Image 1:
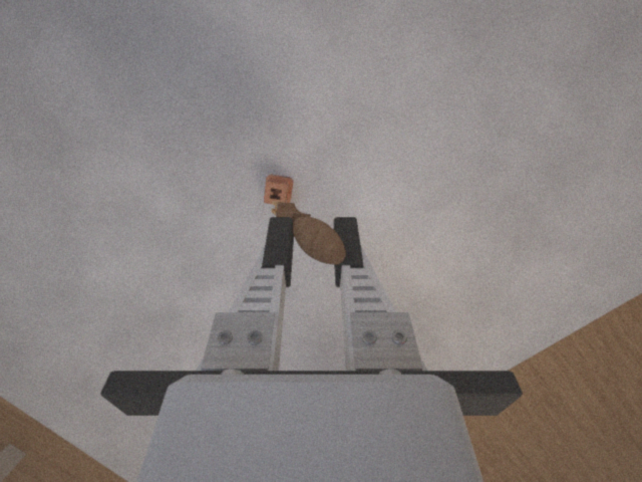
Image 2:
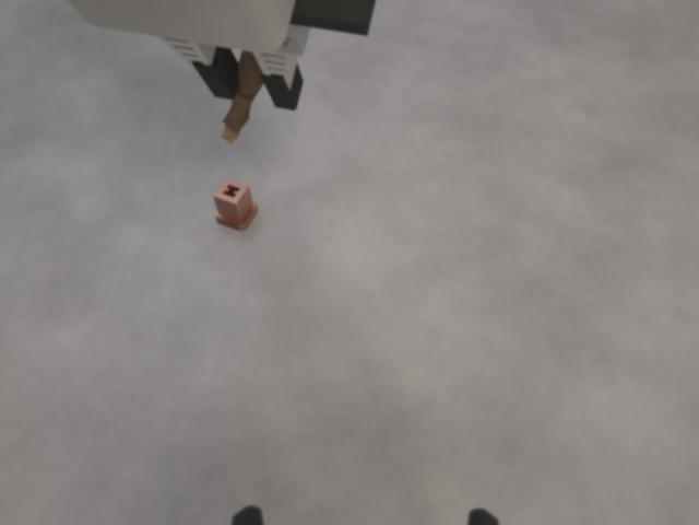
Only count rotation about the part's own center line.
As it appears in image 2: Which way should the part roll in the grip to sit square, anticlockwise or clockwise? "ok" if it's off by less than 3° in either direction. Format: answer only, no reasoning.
anticlockwise
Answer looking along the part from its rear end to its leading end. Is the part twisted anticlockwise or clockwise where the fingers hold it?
clockwise
